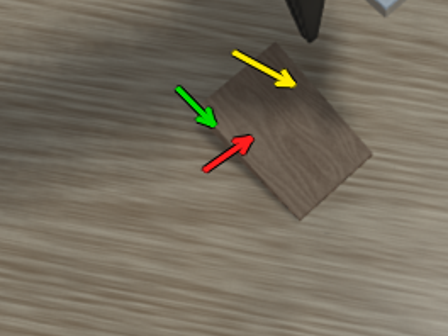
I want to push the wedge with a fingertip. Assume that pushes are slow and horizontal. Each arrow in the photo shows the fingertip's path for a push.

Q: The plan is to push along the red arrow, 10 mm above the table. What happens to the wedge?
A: It slides along with almost no turn.
